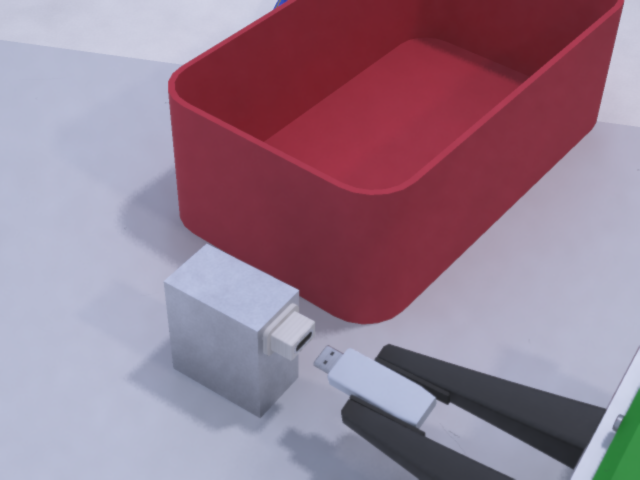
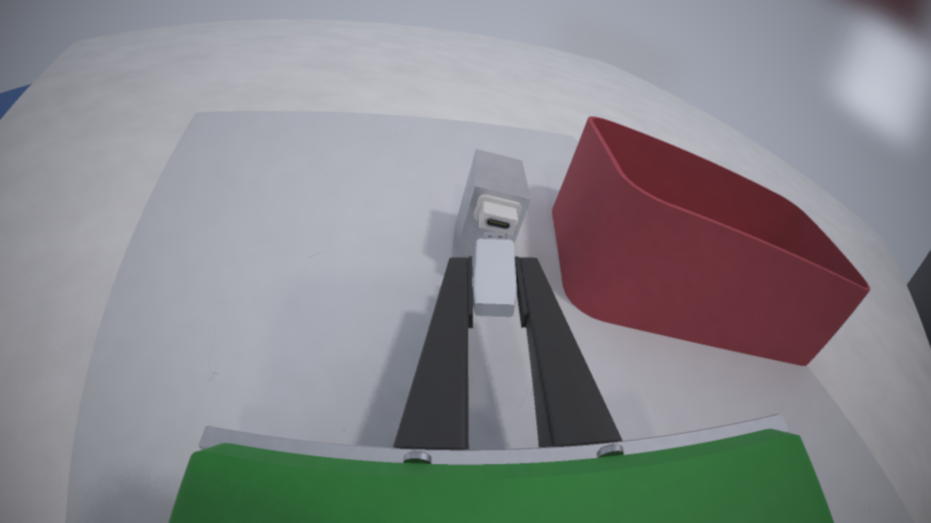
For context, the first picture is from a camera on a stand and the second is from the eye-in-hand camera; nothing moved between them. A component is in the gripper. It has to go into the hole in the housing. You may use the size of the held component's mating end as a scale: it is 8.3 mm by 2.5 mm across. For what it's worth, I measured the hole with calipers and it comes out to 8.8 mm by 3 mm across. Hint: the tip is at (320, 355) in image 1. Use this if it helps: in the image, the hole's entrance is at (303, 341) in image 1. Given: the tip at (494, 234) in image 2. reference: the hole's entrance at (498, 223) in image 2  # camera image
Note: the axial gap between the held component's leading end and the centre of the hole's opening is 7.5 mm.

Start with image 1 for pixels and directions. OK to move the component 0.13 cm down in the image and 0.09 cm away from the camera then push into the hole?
No. That move goes the wrong way. Roll the component 13.6° clockwise, as seen from its back end. Move the component 0.13 cm up in the image and 0.09 cm away from the camera. Then push it straight in.
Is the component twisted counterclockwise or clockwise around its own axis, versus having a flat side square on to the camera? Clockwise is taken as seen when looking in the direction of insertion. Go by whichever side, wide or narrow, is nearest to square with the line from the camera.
clockwise
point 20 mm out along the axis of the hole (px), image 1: (357, 369)
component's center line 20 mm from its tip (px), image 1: (373, 384)
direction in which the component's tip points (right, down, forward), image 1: [-0.80, -0.40, 0.44]
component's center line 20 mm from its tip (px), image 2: (494, 269)
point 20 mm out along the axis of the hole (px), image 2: (500, 256)
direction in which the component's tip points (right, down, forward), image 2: [0.06, -0.59, 0.81]
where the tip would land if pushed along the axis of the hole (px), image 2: (494, 223)
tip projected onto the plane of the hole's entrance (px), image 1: (300, 344)
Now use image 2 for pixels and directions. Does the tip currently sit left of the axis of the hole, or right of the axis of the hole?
left
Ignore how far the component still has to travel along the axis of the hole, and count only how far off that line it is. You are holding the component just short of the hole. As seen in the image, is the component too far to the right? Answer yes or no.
No
